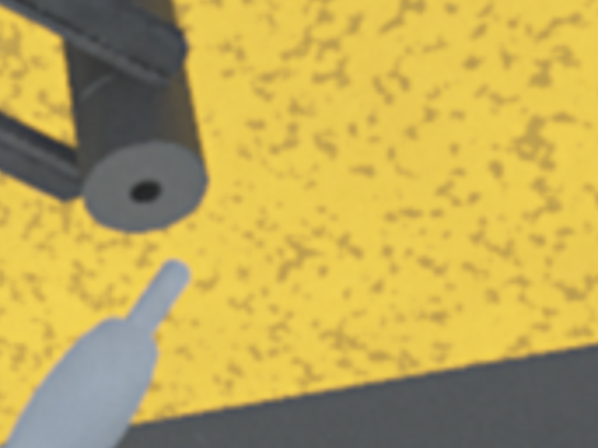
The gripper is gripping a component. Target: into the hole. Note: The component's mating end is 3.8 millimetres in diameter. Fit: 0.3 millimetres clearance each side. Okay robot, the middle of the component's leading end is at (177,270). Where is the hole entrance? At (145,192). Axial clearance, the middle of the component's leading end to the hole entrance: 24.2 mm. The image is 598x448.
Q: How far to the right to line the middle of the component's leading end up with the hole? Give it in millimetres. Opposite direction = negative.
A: -2.2
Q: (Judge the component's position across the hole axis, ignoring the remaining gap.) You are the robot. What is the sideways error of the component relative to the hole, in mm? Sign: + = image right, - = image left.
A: +2.2 mm
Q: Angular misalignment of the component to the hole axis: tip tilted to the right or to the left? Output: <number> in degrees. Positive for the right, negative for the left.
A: 32.3
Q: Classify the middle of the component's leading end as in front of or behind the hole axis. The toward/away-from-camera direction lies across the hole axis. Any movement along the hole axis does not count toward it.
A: in front
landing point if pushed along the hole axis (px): (152,131)
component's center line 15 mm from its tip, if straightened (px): (194,368)
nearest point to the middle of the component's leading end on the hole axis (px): (168,329)
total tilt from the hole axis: 33.3 deg
